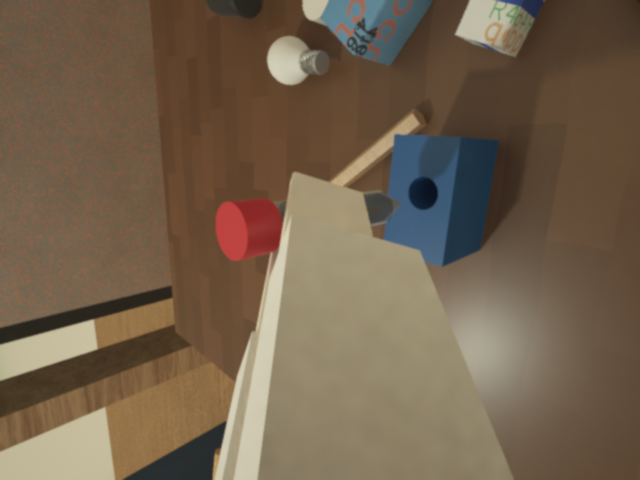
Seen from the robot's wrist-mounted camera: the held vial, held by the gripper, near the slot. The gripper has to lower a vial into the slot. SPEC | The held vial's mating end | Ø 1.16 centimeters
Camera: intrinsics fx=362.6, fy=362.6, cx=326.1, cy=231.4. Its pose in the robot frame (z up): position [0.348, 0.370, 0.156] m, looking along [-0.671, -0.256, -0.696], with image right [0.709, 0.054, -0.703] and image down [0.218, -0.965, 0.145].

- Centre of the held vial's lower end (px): (396, 204)
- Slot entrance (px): (422, 193)
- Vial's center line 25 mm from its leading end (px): (351, 211)
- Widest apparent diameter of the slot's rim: 33 px
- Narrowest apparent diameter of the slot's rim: 30 px
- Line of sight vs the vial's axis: 34°
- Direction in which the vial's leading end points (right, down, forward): [0.70, -0.15, 0.70]
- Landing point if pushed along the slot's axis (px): (412, 201)
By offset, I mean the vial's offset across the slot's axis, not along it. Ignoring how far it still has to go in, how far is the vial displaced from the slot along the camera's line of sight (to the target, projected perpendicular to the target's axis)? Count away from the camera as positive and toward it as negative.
+4.8 mm
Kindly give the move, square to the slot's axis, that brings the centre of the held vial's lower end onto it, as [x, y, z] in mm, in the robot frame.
[3.9, 3.8, 0.0]
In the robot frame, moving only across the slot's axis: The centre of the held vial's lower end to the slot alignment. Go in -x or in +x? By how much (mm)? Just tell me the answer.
+x, 3.9 mm
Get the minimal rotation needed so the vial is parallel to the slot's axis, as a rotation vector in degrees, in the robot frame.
[0, 0, 0]
